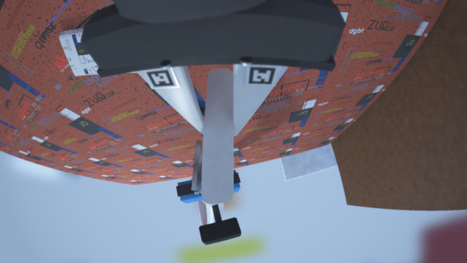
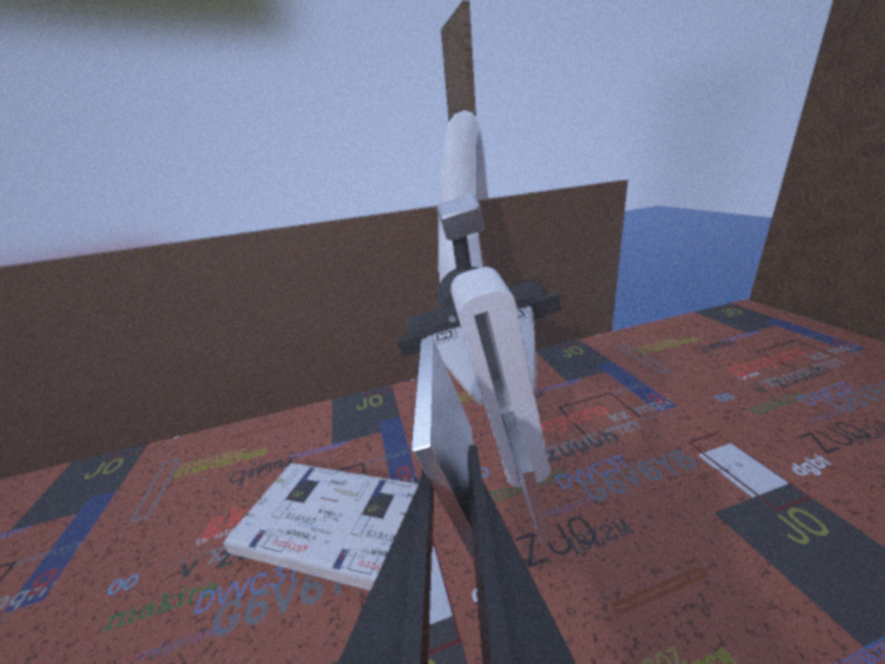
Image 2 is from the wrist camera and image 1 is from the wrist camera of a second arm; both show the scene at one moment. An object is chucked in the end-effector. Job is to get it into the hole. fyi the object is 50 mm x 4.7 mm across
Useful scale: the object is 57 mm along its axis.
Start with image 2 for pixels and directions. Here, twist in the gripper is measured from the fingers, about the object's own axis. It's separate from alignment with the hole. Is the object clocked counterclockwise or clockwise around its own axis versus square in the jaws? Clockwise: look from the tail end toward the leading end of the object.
Counterclockwise
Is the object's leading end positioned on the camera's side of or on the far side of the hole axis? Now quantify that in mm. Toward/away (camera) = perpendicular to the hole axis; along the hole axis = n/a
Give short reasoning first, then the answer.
Leading end at (448, 386), hole at (494, 363)
Gap along the axis ≈ 7.0 mm
Pushed straight in, it lands at (446, 377)
Its miss has a component of 0.7 px away from the camera
Scale that way ≈ 1.89 px/mm
Offset = 0.7 / 1.89 = 0.4 mm
Answer: Far side, 0.4 mm
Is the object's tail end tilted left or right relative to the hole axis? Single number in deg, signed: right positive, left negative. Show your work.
Leading end at (448, 386)
50 mm back along its center line: (452, 487)
If it were straight, that would be at (464, 486)
The difference has a component of 12.1 px left
At about 3.33 px/mm, that's 12.1 / 3.33 = 3.6 mm
Its tail end leans asin(3.6 / 50) = 4° that way, so its leading end points right
Answer: -4
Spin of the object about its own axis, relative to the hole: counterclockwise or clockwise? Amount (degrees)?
Counterclockwise, 3 degrees
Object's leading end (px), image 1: (196, 164)
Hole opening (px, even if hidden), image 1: (217, 163)
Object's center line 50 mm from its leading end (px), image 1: (201, 170)
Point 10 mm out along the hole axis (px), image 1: (218, 165)
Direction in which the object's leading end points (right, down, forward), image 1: [0.07, -0.34, -0.94]
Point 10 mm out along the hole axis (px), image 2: (499, 377)
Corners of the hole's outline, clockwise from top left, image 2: (473, 315), (488, 310), (511, 405), (499, 409)
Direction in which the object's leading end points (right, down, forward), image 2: [-0.02, -0.48, 0.88]
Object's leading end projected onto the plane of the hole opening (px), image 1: (194, 163)
